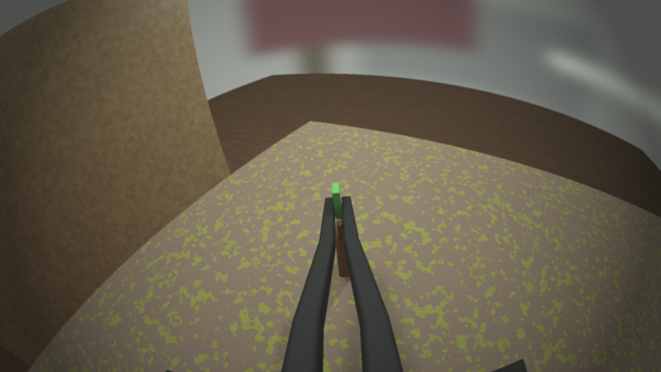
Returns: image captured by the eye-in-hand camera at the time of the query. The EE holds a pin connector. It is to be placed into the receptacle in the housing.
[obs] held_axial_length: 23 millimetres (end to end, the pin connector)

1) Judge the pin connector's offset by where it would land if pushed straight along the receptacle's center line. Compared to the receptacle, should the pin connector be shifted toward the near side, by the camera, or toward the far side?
Toward the far side, 2 mm.

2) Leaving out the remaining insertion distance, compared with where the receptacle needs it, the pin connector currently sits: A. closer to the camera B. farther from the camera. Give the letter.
A

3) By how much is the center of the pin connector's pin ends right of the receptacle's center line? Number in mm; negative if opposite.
-1

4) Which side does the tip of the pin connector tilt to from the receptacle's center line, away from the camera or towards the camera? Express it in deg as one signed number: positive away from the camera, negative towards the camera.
-2

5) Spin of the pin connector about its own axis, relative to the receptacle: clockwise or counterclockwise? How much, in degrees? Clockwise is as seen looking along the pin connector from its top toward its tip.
Unclear from this view: somewhere between 29 deg clockwise and 3 deg counterclockwise. A closer look or another angle would help.

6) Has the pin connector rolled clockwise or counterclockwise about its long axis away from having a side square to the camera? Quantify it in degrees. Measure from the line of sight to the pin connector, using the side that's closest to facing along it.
Unclear from this view: somewhere between 9 deg clockwise and 23 deg counterclockwise. A closer look or another angle would help.
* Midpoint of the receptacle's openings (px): [342, 221]
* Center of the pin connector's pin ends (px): [340, 222]
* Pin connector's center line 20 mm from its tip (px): [336, 192]
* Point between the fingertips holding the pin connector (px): [338, 204]
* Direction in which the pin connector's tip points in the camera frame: [0.13, 0.82, 0.56]
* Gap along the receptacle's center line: 2 mm
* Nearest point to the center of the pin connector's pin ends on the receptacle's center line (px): [342, 219]
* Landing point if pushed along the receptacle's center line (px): [340, 224]
